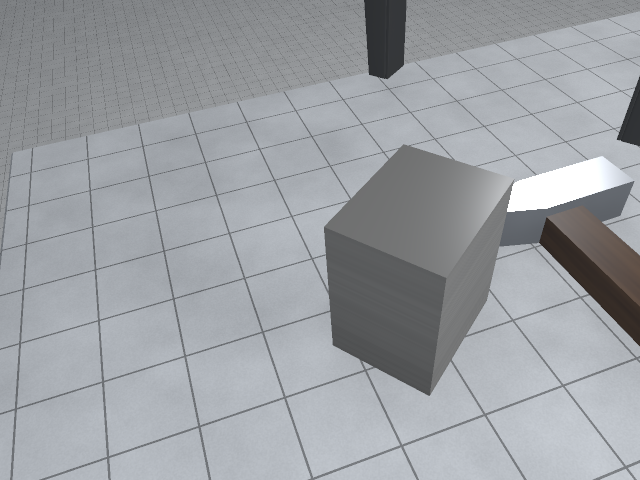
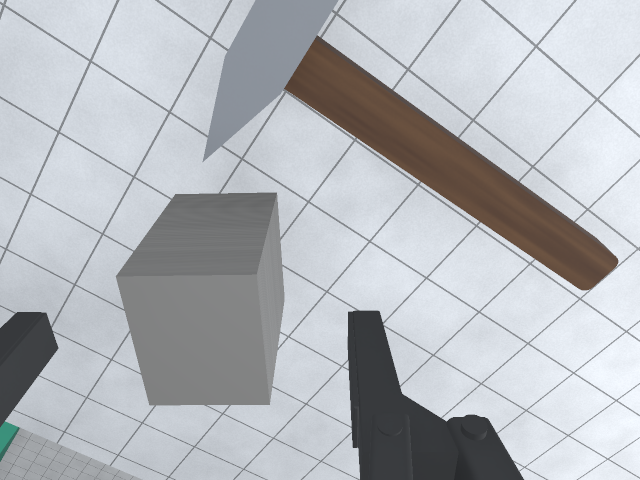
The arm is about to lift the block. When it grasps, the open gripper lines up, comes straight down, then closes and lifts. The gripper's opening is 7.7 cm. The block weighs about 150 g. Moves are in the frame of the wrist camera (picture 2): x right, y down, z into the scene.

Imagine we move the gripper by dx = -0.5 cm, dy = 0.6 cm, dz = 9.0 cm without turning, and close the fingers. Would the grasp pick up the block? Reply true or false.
true
